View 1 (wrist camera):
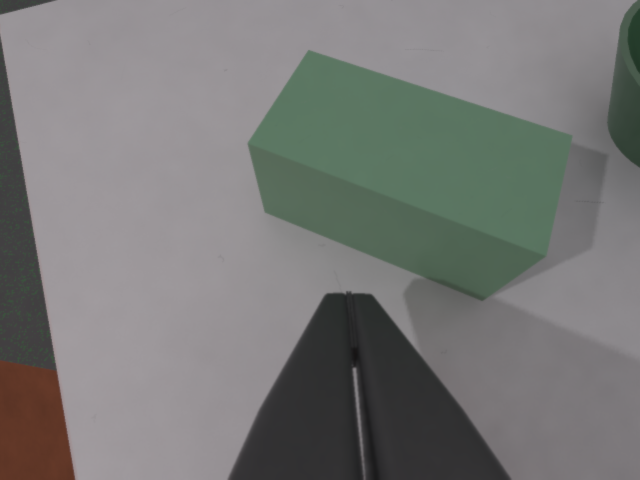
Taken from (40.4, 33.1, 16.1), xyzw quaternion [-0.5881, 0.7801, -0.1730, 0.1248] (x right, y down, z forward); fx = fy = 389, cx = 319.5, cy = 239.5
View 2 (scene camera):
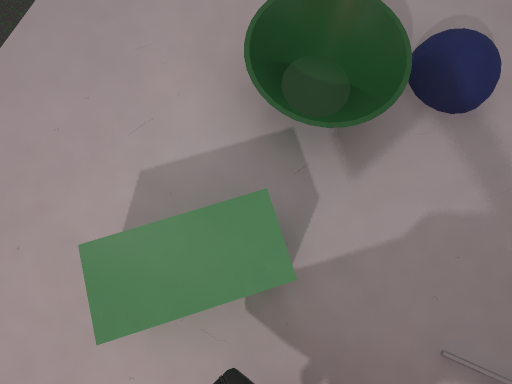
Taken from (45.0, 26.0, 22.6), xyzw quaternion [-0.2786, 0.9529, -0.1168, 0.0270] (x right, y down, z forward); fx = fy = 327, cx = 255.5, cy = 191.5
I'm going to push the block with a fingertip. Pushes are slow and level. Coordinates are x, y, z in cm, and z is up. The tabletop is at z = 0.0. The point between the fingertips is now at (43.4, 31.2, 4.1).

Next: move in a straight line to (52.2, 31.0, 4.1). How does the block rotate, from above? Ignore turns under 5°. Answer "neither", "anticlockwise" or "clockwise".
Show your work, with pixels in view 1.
The push goes from (348, 300) to (286, 97).
In view 1, it goes mostly up.
The center of mass is at (398, 179). Projected to the push's height, it's at (405, 156).
The push's line passes left of the center of mass.
Pushing up, left of the center of mass, turns it clockwise.
Answer: clockwise
